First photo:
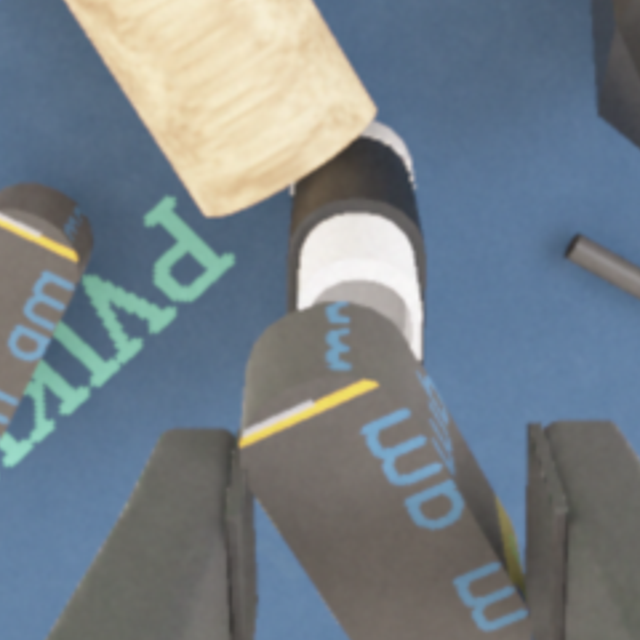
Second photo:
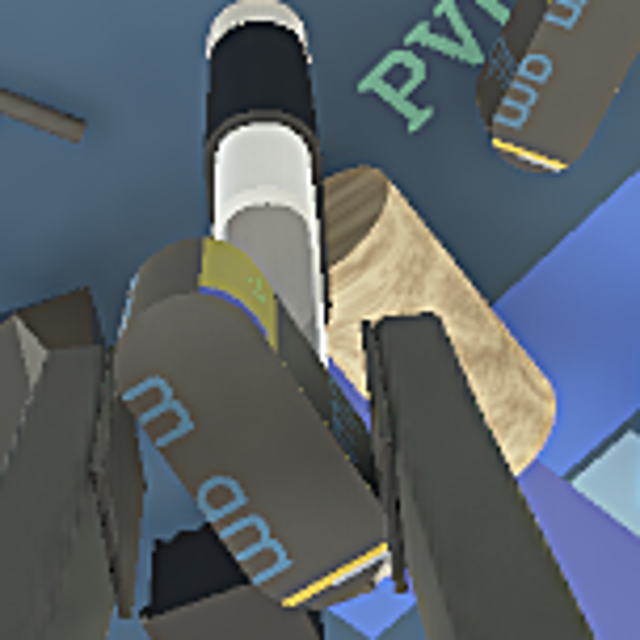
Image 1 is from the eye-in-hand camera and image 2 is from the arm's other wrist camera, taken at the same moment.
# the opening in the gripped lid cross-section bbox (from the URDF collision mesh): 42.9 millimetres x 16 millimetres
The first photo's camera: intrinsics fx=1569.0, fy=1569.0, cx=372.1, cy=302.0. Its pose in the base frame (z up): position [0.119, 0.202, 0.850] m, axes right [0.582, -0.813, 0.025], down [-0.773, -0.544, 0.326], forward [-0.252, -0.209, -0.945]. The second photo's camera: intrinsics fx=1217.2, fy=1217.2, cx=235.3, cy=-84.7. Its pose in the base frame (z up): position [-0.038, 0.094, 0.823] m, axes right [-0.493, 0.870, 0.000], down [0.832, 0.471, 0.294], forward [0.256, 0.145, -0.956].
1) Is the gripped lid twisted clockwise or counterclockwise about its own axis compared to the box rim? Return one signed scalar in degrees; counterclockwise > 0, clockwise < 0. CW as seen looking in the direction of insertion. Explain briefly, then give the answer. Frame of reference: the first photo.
Across its leading end, its midline runs from [313, 495] to [460, 430]
Matched to the box rim, that would run from [303, 462] to [467, 463]
So it's rolled about 28° counterclockwise
Answer: +28

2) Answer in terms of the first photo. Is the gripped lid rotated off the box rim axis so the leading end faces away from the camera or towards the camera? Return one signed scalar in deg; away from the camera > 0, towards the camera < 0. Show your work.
If it were straight, the gripped lid would be seen about 25° from end-on
It's seen about 34° from end-on
Its back end leans 34 - 25 = 9° away from the camera, so its leading end points towards the camera
Answer: -9

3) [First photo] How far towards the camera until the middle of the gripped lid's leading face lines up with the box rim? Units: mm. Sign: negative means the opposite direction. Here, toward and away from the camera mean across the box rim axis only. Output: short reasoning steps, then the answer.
The first photo: leading end at [385, 463], box rim at [357, 416]
The second photo: leading end at [253, 381], box rim at [272, 312]
Let g be the gap along the axis, d the offset away from the first photo's camera, and s the offset to the right in the first photo
s ≈ 3.2 mm
In the first photo it looks 5.6 mm out along the axis: 0.39 g + 0.92 d - 0.02 s = 5.6
In the second photo it looks 9.1 mm out along the axis: 0.58 g - 0.81 d + 0.09 s = 9.1
Solving: g = 14.9 mm, d = -0.2 mm
Answer: -0.2

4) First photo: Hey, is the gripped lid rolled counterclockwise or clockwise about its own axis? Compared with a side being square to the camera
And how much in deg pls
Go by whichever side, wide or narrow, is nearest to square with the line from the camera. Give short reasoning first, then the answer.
Across its leading end, its midline runs from [313, 495] to [460, 430]
Square to the camera, that would run from [303, 468] to [467, 457]
So it's rolled about 24° counterclockwise
Answer: Counterclockwise, 24 degrees

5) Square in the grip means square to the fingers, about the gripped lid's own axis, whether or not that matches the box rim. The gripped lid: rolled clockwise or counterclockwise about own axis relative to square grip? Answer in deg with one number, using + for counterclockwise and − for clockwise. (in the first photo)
+26

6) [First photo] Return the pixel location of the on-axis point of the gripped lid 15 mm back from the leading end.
[390, 538]

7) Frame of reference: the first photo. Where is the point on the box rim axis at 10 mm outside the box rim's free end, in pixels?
[358, 449]

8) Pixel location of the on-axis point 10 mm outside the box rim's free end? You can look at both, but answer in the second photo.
[274, 354]

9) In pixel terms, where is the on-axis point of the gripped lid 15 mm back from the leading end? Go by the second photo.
[253, 444]

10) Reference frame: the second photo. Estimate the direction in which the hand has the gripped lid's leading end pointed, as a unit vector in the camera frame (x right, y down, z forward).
[0.02, -0.15, 0.99]

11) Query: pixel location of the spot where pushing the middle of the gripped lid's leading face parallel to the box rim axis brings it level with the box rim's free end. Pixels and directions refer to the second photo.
[252, 316]

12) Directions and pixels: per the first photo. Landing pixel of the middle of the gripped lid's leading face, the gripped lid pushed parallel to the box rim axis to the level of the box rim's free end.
[382, 413]
